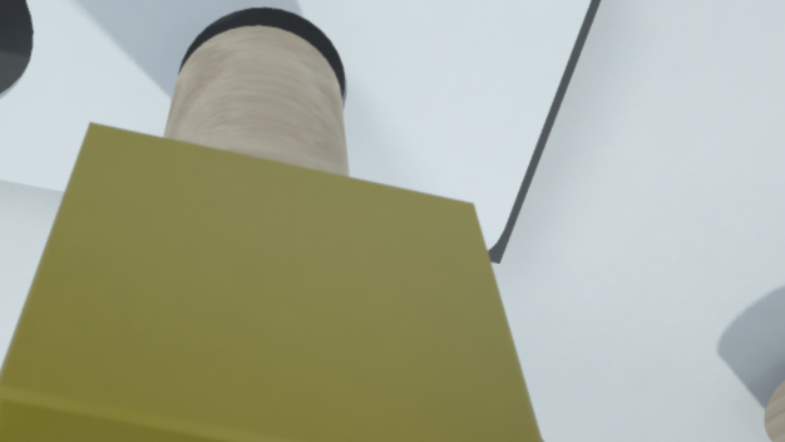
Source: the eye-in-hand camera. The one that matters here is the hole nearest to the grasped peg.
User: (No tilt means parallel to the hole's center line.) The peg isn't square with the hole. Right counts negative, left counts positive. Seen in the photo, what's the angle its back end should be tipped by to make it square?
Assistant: -2.5°
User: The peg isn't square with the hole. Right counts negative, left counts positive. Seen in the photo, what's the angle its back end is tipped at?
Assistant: 2.5°
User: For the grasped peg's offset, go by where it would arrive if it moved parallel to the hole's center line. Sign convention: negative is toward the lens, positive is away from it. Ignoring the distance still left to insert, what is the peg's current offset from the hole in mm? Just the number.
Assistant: -1.8
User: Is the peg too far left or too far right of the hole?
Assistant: left
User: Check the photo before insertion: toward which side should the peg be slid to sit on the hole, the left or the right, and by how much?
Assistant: The right, 0.7 mm
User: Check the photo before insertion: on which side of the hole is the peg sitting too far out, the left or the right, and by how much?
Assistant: The left, 0.7 mm
